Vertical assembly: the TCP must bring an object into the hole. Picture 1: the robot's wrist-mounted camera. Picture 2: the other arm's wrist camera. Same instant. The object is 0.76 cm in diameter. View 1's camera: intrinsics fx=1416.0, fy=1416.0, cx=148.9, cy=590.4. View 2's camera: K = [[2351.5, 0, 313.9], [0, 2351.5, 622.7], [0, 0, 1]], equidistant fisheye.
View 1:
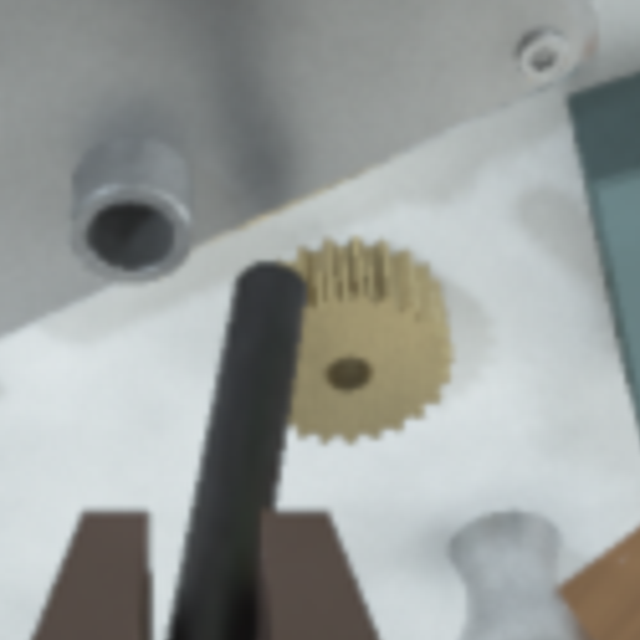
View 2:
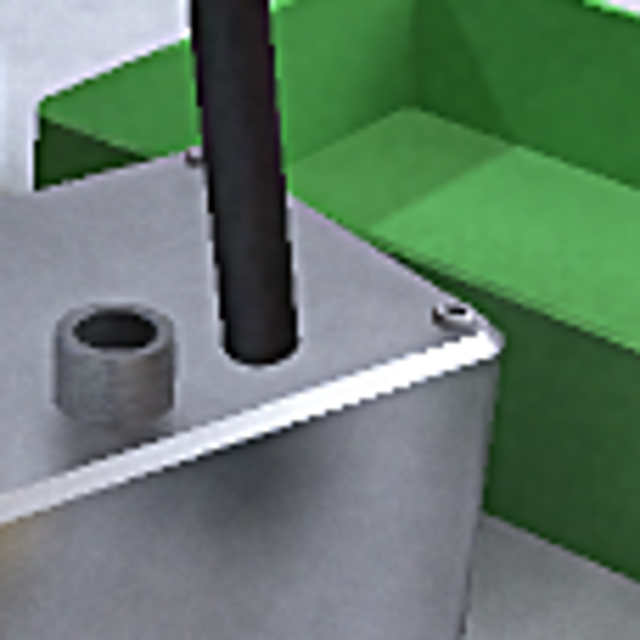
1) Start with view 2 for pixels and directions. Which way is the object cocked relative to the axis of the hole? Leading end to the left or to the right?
Right
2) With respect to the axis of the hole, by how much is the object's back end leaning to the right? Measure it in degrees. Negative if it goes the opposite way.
-8
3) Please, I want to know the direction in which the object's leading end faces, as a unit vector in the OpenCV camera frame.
[0.07, 0.80, 0.60]
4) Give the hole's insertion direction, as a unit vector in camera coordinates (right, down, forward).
[-0.07, 0.81, 0.59]
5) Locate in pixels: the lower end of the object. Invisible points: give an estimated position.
(261, 350)
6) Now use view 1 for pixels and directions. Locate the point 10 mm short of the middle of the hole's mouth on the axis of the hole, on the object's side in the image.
(127, 306)
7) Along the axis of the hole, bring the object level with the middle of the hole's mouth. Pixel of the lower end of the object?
(271, 282)
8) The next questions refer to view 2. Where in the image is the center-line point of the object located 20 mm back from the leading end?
(244, 171)
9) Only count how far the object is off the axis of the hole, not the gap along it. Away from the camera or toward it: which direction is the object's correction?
Away from the camera.
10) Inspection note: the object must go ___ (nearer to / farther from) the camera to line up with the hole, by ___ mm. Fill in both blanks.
Farther from, 4.1 mm
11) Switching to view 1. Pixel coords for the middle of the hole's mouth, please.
(130, 238)
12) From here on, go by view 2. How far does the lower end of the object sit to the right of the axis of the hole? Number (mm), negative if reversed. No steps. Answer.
14.7
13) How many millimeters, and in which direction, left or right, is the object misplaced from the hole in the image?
14.7 mm, right
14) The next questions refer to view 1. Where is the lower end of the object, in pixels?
(271, 286)
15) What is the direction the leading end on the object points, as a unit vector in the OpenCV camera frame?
[0.16, -0.79, 0.60]
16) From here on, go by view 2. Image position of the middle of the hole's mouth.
(116, 329)
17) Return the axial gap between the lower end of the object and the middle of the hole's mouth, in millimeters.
0.6
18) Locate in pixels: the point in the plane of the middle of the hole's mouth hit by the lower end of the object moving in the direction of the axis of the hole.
(261, 355)
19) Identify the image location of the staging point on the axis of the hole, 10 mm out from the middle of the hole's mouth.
(118, 241)
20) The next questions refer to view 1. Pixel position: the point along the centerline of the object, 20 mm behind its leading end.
(247, 426)
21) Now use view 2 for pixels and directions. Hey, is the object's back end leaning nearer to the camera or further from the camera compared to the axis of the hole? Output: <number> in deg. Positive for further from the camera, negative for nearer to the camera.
-1
